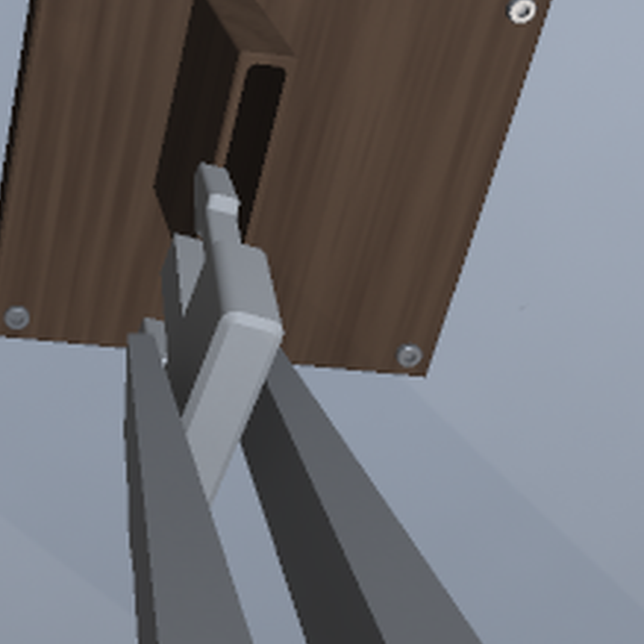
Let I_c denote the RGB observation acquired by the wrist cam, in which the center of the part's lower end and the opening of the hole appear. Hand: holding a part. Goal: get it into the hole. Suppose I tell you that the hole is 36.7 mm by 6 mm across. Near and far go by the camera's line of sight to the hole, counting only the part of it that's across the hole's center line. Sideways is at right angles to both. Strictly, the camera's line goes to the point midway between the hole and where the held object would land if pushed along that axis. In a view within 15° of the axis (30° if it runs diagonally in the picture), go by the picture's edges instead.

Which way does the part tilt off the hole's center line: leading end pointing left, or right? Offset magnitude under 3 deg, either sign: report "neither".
Right
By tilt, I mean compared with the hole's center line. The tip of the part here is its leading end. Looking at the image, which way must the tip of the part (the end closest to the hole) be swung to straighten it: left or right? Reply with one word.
left
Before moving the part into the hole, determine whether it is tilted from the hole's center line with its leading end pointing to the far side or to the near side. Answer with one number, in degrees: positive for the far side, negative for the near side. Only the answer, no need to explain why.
+4
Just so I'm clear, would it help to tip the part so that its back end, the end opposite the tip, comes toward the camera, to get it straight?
No
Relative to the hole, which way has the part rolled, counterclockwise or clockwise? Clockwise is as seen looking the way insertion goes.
Clockwise
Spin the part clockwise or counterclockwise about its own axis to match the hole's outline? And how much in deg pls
6 deg counterclockwise
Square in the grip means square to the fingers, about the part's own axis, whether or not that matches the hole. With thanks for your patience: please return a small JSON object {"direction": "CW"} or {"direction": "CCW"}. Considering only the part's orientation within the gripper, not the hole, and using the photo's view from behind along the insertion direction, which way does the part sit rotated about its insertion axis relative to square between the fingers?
{"direction": "CW"}
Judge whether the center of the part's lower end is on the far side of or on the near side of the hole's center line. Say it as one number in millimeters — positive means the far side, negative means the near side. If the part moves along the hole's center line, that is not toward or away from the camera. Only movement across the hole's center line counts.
+7
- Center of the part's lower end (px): (181, 254)
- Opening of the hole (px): (241, 176)
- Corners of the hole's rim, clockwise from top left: (248, 62), (288, 67), (234, 281), (197, 277)
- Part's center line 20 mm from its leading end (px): (188, 324)
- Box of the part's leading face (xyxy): [137, 162, 228, 341]
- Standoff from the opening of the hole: 3 mm
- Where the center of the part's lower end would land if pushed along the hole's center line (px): (178, 246)
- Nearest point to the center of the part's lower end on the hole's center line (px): (245, 184)
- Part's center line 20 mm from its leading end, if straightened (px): (207, 326)
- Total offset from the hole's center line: 15 mm
